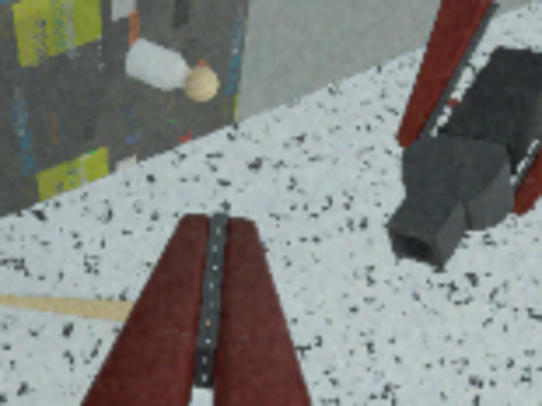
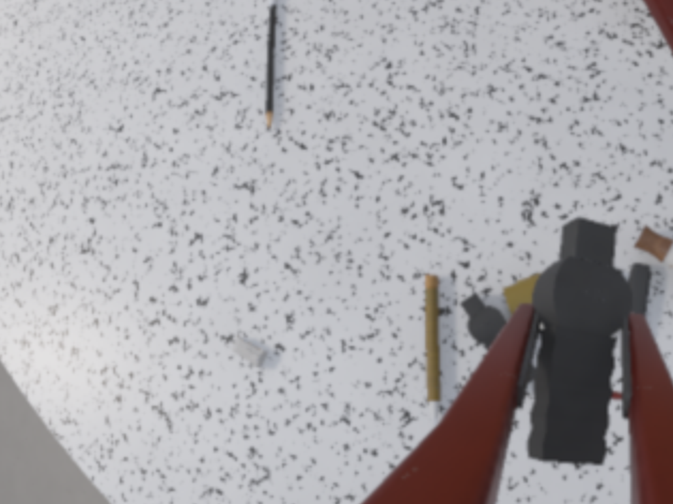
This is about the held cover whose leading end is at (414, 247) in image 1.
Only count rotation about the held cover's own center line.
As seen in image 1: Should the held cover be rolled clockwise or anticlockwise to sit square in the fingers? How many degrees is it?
Clockwise, 28 deg
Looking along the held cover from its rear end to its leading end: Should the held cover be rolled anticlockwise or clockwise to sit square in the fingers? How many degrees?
Anticlockwise, 28 deg
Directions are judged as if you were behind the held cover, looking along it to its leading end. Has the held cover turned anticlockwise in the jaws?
No
